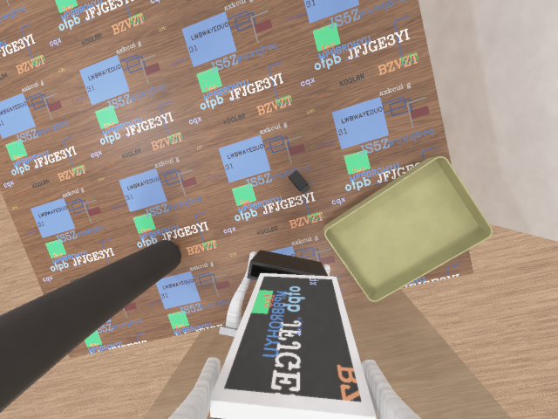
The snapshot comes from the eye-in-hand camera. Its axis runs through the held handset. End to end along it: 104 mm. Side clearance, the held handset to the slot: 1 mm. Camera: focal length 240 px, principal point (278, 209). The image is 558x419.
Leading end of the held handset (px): (297, 279)
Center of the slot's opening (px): (287, 277)
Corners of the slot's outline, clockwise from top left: (252, 264), (325, 279), (323, 291), (250, 276)
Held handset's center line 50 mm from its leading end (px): (295, 320)
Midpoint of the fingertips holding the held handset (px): (290, 370)
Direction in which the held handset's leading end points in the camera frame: [0.10, -0.19, 0.98]
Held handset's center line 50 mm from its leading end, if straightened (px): (298, 303)
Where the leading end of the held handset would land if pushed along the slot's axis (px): (297, 276)
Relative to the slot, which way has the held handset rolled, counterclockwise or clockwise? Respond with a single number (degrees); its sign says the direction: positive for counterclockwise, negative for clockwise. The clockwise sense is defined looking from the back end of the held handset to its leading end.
10
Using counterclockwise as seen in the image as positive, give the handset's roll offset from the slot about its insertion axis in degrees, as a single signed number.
10
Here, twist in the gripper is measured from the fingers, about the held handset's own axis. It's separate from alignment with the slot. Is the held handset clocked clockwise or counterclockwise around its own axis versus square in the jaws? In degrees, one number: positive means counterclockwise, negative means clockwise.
1
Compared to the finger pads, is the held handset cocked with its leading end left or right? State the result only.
Right
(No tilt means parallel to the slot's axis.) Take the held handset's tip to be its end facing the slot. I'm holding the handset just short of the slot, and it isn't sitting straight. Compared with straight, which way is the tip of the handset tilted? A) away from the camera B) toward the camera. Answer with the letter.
B
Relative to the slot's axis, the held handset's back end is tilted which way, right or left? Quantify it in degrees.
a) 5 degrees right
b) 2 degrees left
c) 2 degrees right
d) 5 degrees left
b
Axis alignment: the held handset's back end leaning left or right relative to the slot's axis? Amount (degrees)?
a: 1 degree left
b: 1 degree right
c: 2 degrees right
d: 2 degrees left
d
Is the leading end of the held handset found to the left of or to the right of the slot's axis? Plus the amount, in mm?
Right, 8.1 mm
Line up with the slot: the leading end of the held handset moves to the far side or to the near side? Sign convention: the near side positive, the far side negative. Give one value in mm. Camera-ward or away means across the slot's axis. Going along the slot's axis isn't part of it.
-1.7
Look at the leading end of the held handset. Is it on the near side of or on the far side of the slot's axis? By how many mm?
Near side, 1.7 mm
